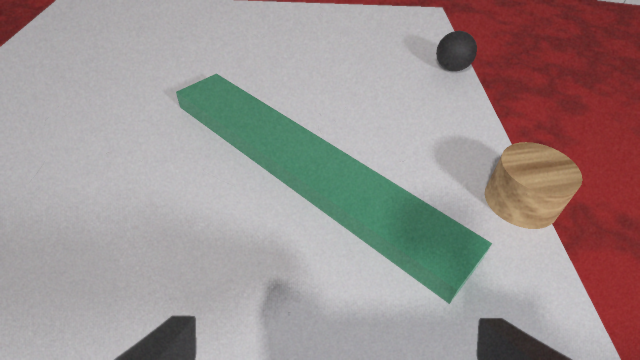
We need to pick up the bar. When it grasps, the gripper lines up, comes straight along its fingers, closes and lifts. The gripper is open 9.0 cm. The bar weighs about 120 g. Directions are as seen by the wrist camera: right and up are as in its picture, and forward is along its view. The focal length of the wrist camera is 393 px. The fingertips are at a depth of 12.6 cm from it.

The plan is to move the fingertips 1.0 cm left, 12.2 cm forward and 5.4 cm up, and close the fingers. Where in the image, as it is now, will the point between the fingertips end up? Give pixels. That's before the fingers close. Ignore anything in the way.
(313, 173)

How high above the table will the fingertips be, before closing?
1.2 cm

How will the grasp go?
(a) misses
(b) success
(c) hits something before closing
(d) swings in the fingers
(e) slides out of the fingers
c
